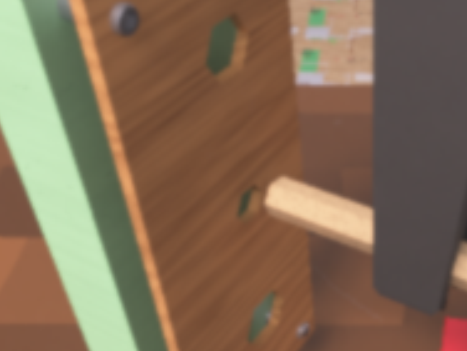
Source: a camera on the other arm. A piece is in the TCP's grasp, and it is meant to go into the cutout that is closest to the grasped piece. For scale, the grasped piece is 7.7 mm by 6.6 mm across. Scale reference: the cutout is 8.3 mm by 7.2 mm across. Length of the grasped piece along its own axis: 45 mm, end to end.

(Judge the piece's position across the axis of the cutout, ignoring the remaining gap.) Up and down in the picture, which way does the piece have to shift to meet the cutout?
Down

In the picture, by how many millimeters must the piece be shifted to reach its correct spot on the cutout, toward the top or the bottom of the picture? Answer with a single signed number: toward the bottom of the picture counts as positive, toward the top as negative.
+3.3 mm

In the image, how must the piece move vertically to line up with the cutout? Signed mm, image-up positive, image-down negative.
-3.3 mm

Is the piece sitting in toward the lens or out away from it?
out

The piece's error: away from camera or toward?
Away from the camera.

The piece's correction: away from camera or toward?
Toward the camera.
